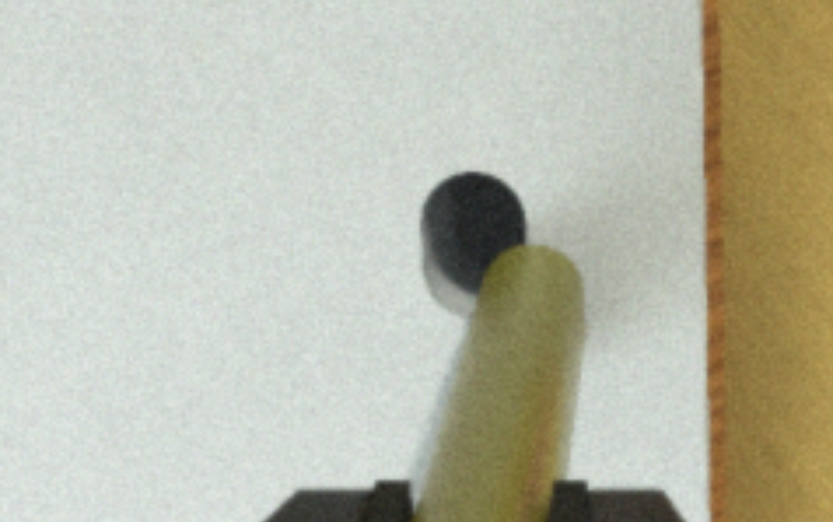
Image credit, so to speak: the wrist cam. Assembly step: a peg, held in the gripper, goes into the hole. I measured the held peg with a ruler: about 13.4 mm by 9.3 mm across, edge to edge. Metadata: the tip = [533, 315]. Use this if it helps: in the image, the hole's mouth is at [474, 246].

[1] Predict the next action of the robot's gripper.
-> Tilt the peg's rear end 7° toward the top of the picture, pivoting on its tip. Move the peg 5.5 mm to the left and 5.9 mm toward the top of the picture. Then guide it straight in.

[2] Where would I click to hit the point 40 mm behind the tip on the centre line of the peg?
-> [497, 488]

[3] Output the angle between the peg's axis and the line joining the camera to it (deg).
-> 19°

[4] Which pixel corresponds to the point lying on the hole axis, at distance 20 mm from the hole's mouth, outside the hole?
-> [454, 284]

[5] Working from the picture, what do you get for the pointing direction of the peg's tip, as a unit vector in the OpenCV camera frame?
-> [0.00, -0.35, 0.94]

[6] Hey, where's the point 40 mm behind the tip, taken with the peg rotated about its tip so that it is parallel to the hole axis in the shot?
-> [503, 421]

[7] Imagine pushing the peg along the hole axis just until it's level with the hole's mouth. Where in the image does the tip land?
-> [535, 309]

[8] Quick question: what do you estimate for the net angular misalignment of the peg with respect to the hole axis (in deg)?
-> 7°
